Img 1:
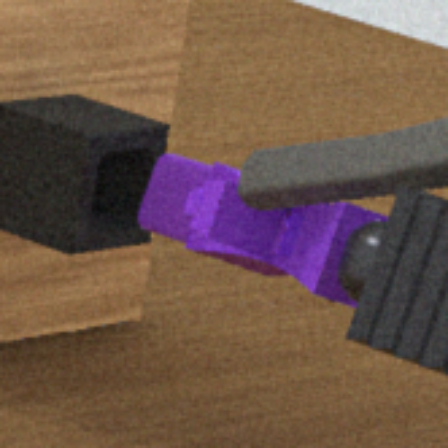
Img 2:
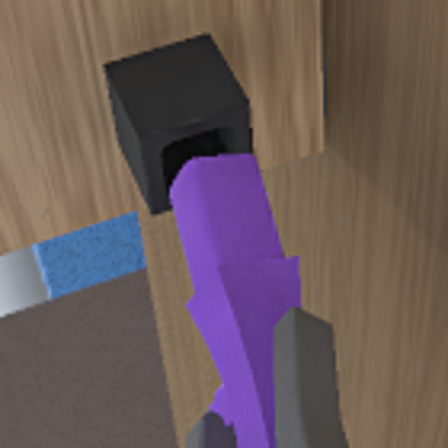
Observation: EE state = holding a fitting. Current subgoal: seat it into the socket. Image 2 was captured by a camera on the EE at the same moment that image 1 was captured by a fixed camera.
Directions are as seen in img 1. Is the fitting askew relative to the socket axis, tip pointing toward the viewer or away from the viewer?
Away
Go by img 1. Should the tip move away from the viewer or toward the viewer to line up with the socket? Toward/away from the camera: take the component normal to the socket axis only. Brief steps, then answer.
Img 1: tip at [178, 198], socket at [121, 190]
Img 2: tip at [211, 172], socket at [200, 162]
Let g be the gap along the axis, d the offset away from img 1's camera, and s the offset downward in img 1
s ≈ -1.4 mm
In img 1 it looks 7.1 mm out along the axis: 0.79 g + 0.62 d = 7.1
In img 2 it looks 2.0 mm out along the axis: 0.73 g - 0.59 d + 0.36 s = 2.0
Solving: g = 6.2 mm, d = 3.5 mm
Answer: Toward
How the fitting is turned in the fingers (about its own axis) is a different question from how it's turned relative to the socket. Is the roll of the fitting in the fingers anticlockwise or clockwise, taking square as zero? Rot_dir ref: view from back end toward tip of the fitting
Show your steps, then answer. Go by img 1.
Across its tip, its midline runs from [165, 234] to [191, 162]
Square in the fingers, that would run from [155, 227] to [201, 169]
So it's rolled about 22° anticlockwise
Answer: Anticlockwise
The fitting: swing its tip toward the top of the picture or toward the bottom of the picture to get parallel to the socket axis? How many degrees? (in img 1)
0 degrees
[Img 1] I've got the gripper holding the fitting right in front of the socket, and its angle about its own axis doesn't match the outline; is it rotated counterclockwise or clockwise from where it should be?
It's rotated 17° clockwise from where it should be.
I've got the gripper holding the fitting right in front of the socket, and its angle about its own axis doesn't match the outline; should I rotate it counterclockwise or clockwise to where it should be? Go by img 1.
Rotate it 17° counterclockwise.
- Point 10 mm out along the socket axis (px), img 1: [181, 210]
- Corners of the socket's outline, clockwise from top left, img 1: [100, 153], [155, 146], [143, 226], [87, 234]
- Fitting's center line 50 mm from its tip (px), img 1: [395, 270]
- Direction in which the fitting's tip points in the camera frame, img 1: [-0.37, -0.19, 0.91]
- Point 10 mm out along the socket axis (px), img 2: [225, 210]
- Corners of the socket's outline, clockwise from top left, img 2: [158, 146], [234, 122], [239, 177], [167, 200]
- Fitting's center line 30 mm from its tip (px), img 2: [269, 385]
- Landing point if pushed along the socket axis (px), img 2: [196, 143]
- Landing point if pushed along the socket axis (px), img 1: [141, 185]
